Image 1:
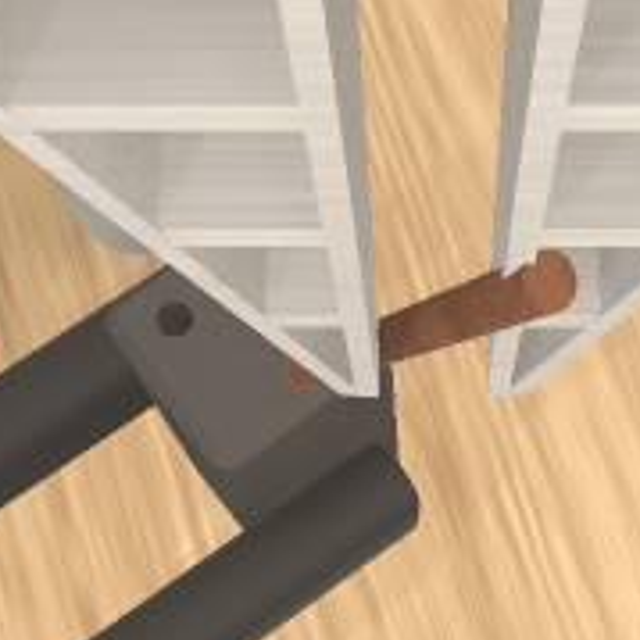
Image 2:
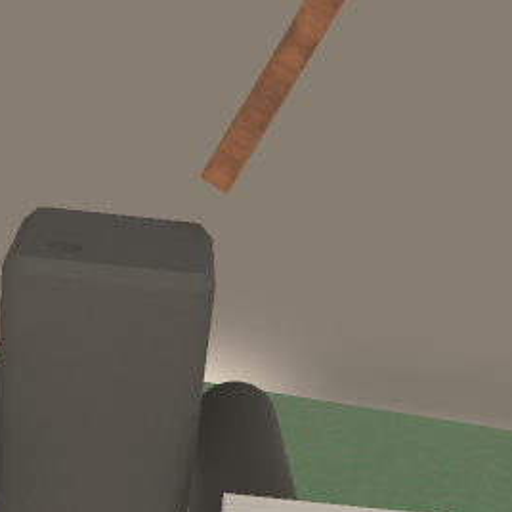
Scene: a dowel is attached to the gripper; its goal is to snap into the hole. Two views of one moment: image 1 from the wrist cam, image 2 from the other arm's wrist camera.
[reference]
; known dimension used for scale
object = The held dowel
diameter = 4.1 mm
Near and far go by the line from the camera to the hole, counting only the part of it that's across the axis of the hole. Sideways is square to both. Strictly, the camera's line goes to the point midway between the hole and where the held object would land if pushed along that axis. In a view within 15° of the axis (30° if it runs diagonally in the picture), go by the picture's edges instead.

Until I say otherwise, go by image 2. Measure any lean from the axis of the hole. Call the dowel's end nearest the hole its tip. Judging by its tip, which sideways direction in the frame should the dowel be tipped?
Right

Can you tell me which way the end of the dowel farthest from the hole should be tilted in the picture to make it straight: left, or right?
Left

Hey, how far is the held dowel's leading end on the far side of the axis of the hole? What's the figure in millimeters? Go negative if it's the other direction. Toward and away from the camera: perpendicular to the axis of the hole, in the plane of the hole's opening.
7

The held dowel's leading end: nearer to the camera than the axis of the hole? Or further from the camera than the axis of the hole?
further

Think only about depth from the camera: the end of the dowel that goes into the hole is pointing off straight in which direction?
Toward the camera
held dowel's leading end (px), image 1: x=300, y=371
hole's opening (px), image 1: x=174, y=319
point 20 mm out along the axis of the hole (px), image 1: x=133, y=236
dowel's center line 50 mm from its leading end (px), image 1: x=481, y=306
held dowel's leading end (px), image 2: x=213, y=184
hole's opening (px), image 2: x=64, y=246
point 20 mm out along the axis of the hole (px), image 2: x=76, y=77
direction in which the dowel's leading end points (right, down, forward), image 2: [-0.52, 0.82, 0.26]
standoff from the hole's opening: 8 mm
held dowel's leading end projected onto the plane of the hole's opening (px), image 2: x=206, y=246
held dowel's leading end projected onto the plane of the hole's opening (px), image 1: x=307, y=397

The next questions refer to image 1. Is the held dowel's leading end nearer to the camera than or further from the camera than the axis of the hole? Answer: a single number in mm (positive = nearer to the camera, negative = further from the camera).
15

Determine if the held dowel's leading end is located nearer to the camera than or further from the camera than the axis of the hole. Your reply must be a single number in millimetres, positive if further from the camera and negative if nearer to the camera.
-15
